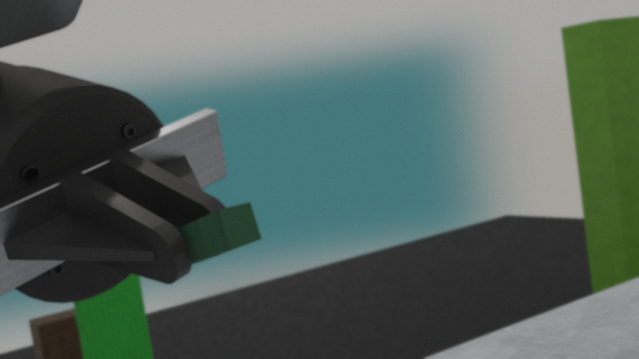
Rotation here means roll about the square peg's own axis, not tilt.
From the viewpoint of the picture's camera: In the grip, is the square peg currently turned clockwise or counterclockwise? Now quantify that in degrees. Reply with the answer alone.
clockwise, 13°
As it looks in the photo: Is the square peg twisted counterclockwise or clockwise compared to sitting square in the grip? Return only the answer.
clockwise
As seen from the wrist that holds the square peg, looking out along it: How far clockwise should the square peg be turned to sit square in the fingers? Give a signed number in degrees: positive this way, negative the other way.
+13
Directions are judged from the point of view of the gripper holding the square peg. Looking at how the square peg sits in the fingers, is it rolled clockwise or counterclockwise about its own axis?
counterclockwise
